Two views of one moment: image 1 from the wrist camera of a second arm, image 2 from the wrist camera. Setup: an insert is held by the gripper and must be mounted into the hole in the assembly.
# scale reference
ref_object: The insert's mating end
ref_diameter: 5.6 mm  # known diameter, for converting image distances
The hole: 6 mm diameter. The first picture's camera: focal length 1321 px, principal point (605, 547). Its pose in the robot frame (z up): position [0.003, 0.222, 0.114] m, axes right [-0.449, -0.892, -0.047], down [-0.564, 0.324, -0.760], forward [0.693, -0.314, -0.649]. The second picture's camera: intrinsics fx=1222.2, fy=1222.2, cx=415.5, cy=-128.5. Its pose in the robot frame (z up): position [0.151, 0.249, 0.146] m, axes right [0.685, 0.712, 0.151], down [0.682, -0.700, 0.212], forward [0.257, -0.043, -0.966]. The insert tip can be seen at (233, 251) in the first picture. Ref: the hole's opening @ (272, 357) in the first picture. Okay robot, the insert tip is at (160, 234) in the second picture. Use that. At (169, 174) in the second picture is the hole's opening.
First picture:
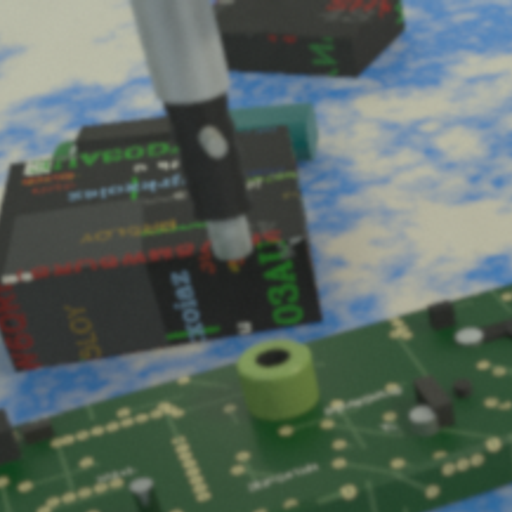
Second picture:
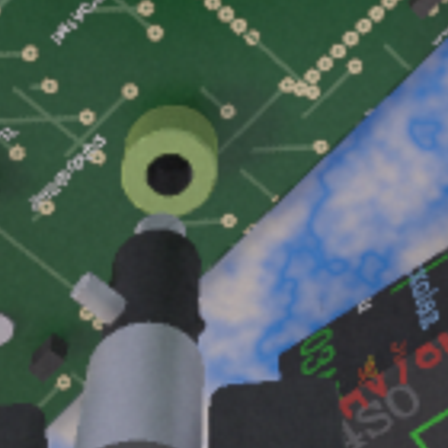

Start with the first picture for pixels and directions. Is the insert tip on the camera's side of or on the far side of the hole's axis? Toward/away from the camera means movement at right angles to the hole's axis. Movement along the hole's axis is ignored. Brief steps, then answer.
The first picture: tip at (233, 251), hole at (272, 357)
The second picture: tip at (160, 234), hole at (169, 174)
Let g be the gap along the axis, d the offset away from the first picture's camera, and s the offset to the right in the first picture
s ≈ -1.8 mm
In the first picture it looks 16.8 mm out along the axis: 0.86 g + 0.51 d = 16.8
In the second picture it looks -0.3 mm across the axis (right is positive): 0.68 d - 0.73 s = -0.3
Solving: g = 20.9 mm, d = -2.4 mm
=> Camera's side
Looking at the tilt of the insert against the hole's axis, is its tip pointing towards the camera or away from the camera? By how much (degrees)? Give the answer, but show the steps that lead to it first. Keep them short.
Tip at (233, 251)
30 mm back along its center line: (183, 54)
If it were straight, that would be at (183, 54)
The difference has a component of 0.0 px away from the camera
At about 2.48 px/mm, that's 0.0 / 2.48 = 0.0 mm
Its tail end leans asin(0.0 / 30) = 0° that way
=> 0 deg
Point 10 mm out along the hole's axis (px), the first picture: (259, 304)
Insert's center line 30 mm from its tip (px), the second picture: (142, 407)
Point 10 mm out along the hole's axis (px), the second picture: (165, 212)
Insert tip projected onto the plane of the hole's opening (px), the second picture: (168, 152)
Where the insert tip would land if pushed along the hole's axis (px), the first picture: (263, 367)
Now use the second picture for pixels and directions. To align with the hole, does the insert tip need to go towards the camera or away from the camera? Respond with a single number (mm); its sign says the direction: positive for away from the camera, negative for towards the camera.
3.0
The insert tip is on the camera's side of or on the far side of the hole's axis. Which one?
Camera's side
